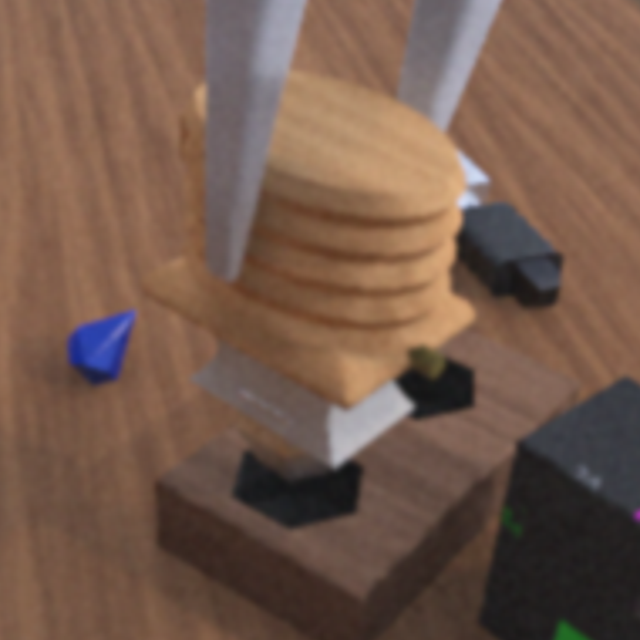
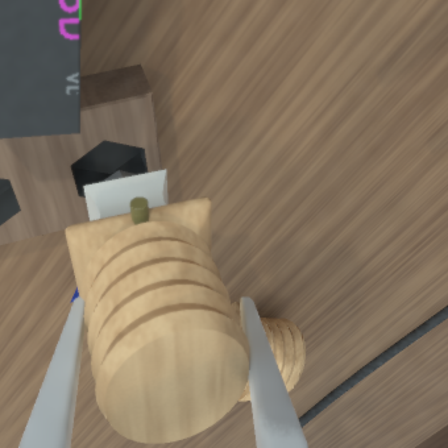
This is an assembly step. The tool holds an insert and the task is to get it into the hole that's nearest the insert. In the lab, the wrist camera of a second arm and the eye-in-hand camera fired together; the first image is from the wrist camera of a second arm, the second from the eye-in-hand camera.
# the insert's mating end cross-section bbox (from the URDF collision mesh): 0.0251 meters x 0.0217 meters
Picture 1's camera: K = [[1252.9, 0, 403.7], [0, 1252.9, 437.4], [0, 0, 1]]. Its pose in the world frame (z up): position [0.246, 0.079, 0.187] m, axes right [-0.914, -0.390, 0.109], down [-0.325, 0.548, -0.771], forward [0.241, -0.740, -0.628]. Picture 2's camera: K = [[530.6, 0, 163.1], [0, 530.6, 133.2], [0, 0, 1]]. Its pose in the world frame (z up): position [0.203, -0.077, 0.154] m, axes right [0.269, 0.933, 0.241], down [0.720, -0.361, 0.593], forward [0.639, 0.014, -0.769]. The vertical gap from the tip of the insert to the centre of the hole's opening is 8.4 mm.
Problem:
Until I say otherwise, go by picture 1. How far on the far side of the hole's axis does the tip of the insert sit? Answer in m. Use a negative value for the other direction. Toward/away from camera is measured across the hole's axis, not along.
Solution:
-0.0018
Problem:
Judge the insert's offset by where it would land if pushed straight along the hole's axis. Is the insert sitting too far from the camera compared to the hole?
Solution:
No
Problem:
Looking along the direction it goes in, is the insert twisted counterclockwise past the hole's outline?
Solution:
No.
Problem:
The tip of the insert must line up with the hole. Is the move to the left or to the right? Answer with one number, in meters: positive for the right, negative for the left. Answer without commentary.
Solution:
0.0009
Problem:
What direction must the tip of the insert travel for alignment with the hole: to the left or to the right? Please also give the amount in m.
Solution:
Right, 0.0009 m
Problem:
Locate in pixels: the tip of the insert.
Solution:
(296, 455)
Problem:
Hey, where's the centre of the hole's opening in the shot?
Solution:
(298, 481)
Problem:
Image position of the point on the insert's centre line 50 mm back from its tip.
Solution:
(315, 236)
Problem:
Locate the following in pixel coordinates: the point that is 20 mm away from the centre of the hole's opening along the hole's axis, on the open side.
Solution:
(304, 403)
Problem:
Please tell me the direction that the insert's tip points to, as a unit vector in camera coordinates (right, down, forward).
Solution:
[-0.12, 0.76, 0.64]
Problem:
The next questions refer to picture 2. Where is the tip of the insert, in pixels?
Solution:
(121, 187)
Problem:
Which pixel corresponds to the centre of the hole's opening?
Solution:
(111, 172)
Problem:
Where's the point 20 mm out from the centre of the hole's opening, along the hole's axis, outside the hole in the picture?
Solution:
(121, 214)
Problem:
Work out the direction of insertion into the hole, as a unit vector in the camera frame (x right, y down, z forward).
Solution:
[-0.24, -0.59, 0.77]
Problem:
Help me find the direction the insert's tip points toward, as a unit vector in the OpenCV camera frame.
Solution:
[-0.25, -0.58, 0.78]
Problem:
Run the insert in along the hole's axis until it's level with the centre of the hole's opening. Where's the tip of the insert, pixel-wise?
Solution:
(116, 170)
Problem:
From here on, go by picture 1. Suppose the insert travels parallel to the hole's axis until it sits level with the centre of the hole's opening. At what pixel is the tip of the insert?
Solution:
(294, 487)
